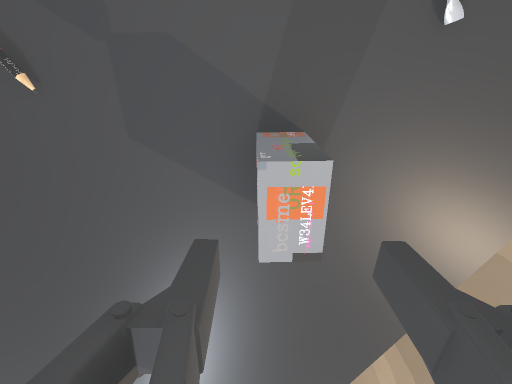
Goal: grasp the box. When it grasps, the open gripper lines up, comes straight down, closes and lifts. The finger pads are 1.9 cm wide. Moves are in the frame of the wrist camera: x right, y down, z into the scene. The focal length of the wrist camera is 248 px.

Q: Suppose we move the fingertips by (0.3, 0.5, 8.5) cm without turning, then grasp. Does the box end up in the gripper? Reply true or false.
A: true

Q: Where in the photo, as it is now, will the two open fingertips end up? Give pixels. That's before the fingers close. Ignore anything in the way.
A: (240, 235) and (325, 236)

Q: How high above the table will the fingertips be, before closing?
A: 4.2 cm
